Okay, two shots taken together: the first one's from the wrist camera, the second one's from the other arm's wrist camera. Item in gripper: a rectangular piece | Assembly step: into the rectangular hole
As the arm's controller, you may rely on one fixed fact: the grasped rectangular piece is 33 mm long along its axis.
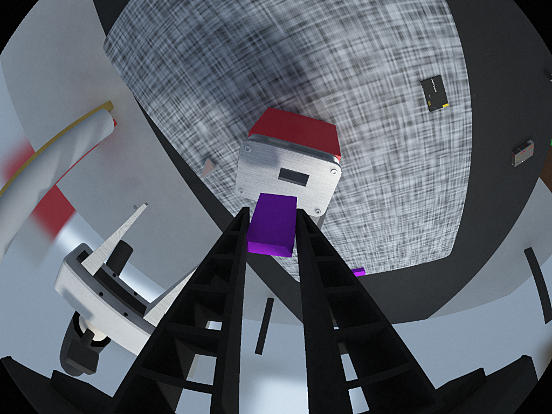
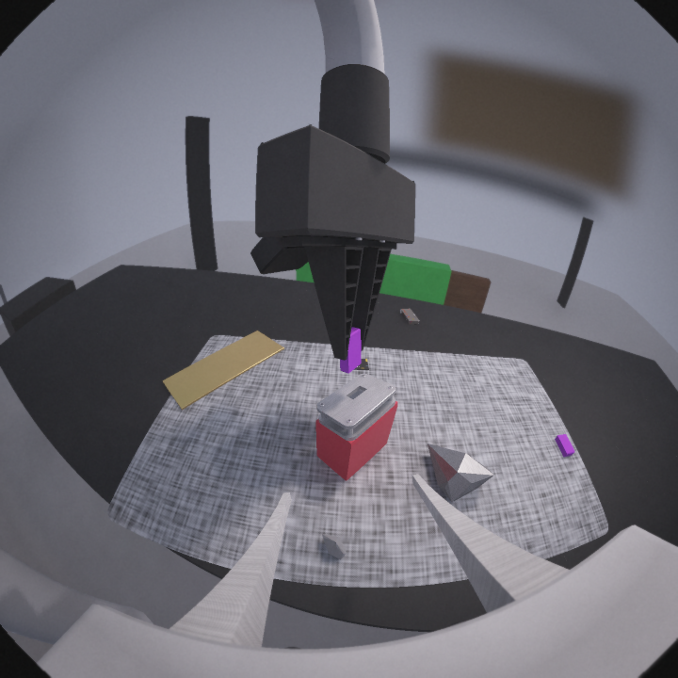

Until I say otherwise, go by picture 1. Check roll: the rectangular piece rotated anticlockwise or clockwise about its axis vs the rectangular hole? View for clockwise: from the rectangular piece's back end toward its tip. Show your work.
Across its tip, its midline runs from (262, 198) to (294, 202)
Matched to the rectangular hole, that would run from (263, 196) to (293, 204)
So it's rolled about 9° anticlockwise
Answer: Anticlockwise

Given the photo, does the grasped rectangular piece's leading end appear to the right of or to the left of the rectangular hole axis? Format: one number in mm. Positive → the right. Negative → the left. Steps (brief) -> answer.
Tip at (278, 200), rectangular hole at (293, 177)
Gap along the axis ≈ 29.4 mm
Pushed straight in, it lands at (284, 175)
Its miss has a component of 8.6 px to the left
Scale that way ≈ 1.56 px/mm
Offset = 8.6 / 1.56 = 5.5 mm
Answer: -5.5

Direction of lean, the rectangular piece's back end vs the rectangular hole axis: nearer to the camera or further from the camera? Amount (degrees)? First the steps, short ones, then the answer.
If it were straight, the rectangular piece would be seen about 34° from end-on
It's seen about 35° from end-on
Its back end leans 35 - 34 = 1° further from the camera, so its tip points nearer to the camera
Answer: Further, 1°

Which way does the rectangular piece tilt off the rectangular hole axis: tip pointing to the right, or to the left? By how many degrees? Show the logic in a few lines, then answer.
Tip at (278, 200)
30 mm back along its center line: (270, 243)
If it were straight, that would be at (267, 241)
The difference has a component of 3.0 px to the right
At about 2.54 px/mm, that's 3.0 / 2.54 = 1.2 mm
Its back end leans asin(1.2 / 30) = 2° that way, so its tip points to the left
Answer: Left, 2°
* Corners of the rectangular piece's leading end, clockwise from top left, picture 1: (262, 193), (294, 197), (293, 207), (262, 203)
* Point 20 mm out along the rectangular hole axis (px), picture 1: (290, 193)
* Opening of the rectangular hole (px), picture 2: (356, 392)
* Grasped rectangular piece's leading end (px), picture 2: (350, 368)
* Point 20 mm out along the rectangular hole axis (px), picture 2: (355, 374)
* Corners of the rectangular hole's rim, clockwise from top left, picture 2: (345, 395), (359, 385), (367, 389), (353, 399)
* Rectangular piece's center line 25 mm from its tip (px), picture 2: (350, 341)
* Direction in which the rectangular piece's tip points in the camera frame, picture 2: [0.03, 0.90, 0.44]
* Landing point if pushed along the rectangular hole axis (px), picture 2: (353, 395)

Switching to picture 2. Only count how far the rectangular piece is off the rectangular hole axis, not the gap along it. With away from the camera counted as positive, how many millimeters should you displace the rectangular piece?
4.3 mm

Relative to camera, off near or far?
Near
